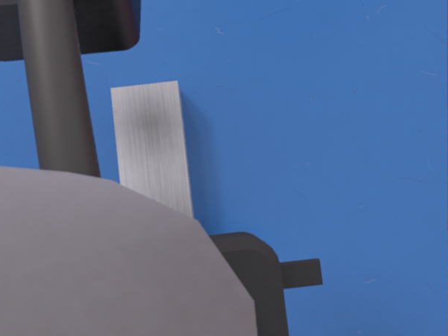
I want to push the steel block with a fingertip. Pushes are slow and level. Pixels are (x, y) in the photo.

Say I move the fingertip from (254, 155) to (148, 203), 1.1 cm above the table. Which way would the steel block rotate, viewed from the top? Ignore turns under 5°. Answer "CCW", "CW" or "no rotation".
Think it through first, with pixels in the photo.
In the photo, it goes mostly left.
The center of mass is at (153, 160).
The push's line passes below the center of mass.
Pushing left, below the center of mass, turns it clockwise.
Answer: CW
